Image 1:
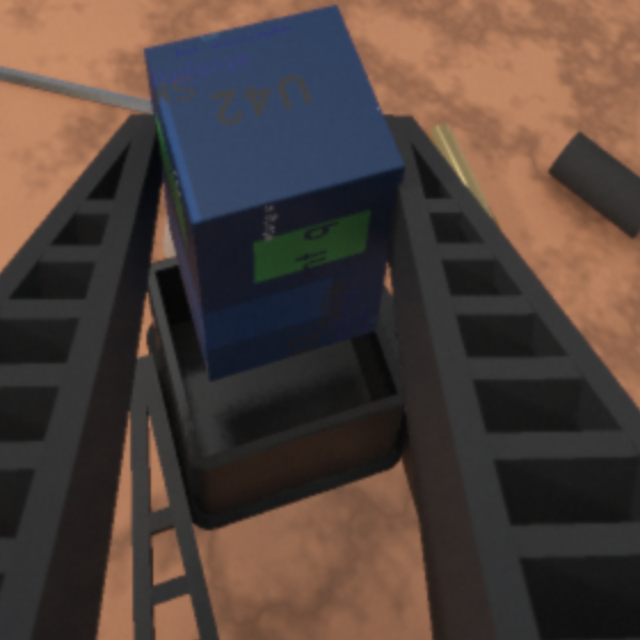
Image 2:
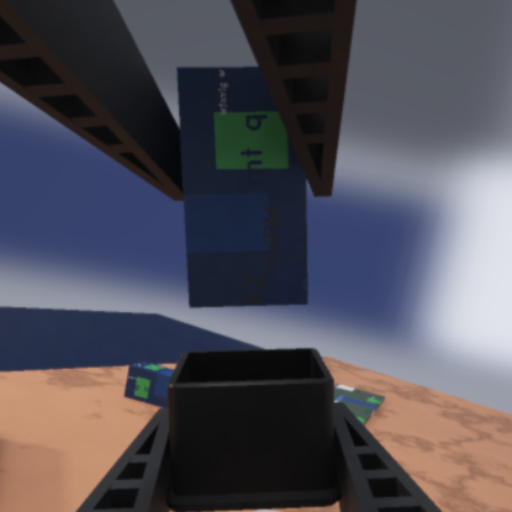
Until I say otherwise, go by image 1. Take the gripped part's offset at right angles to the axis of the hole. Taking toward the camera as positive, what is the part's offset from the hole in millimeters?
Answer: -1.6 mm
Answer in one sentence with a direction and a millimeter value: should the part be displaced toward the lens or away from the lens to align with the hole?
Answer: It should be displaced 1.6 mm toward the lens.
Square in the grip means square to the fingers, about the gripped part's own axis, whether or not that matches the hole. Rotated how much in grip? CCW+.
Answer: +16.9°
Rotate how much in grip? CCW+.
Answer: -16.9°
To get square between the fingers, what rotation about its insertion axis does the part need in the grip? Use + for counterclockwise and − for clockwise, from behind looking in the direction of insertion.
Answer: -16.9°
